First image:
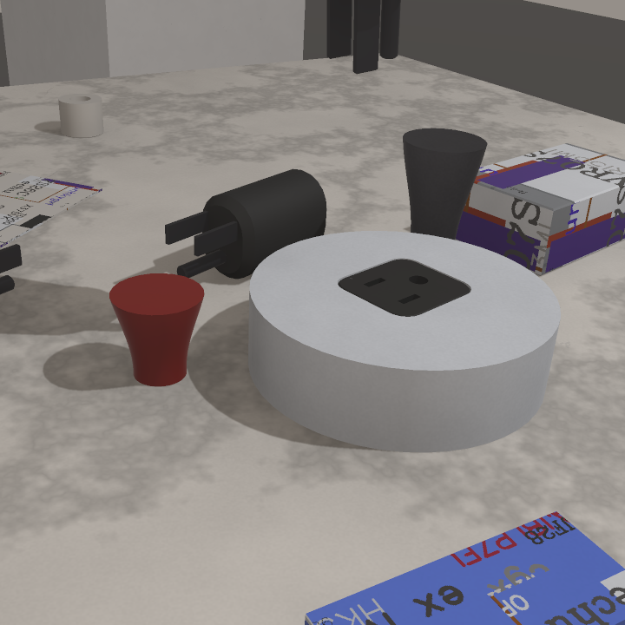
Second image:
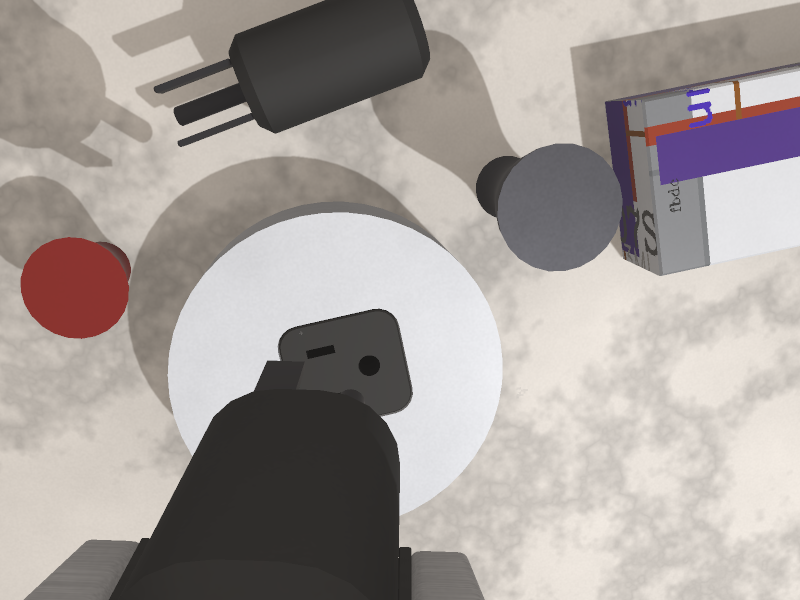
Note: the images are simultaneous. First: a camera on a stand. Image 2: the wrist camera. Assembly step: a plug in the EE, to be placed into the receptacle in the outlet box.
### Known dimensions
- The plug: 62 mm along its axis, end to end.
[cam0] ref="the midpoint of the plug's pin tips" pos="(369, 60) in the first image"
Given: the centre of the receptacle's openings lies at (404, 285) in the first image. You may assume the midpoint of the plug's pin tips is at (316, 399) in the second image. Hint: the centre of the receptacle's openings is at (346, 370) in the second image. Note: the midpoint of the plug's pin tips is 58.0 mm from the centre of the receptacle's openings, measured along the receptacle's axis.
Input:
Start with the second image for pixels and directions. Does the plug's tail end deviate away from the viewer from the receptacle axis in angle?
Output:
yes

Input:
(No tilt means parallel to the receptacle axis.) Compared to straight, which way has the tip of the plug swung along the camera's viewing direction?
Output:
Toward the camera

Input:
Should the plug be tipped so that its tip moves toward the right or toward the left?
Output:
Its tip should move toward the left.

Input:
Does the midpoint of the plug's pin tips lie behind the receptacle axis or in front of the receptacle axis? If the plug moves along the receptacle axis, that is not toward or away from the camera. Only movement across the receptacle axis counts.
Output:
in front

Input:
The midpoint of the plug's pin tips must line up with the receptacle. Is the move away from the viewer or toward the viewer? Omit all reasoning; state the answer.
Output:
away

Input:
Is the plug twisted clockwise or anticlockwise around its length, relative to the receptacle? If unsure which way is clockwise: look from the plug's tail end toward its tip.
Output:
clockwise

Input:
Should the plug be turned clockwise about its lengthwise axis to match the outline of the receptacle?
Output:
no
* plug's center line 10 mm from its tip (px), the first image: (370, 20)
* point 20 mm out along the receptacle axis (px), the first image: (411, 217)
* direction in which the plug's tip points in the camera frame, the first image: [0.01, 0.82, 0.58]
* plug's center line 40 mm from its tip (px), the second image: (280, 544)
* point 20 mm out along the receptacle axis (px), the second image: (349, 399)
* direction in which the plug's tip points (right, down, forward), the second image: [0.01, -0.32, 0.95]
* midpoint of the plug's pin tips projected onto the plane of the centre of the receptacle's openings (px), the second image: (316, 313)
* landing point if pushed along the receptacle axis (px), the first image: (352, 269)
